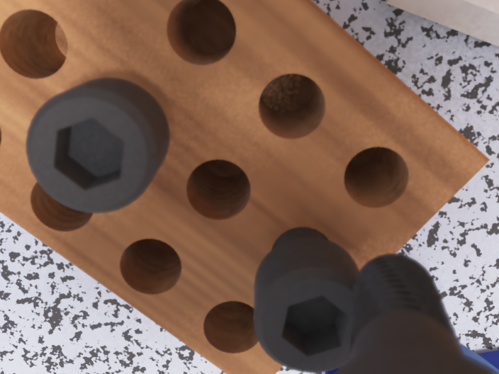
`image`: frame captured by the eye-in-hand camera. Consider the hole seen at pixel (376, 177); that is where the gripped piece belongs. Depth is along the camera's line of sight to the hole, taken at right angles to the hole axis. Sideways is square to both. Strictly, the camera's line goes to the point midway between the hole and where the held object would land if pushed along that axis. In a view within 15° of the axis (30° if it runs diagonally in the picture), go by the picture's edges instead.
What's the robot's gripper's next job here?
Swing the gripped piece's back end 5° to the right and 16° further from the camera, pivoting on its tip. Move the gripped piece 9.1 mm to the right and 8.9 mm nearer to the camera. Then guide it straight in.

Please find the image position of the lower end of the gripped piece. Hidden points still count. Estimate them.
(394, 292)

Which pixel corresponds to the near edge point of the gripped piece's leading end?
(376, 258)

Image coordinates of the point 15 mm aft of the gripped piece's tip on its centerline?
(400, 327)

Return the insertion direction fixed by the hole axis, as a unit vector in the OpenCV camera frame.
[0.00, -0.23, 0.97]

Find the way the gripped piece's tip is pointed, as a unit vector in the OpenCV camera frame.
[0.22, -0.03, 0.98]

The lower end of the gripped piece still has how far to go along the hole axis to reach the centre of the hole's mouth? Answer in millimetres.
30.6 mm

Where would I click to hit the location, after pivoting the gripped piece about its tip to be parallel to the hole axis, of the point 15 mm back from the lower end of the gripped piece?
(420, 345)

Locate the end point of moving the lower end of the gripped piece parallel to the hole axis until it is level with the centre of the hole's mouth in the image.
(361, 223)
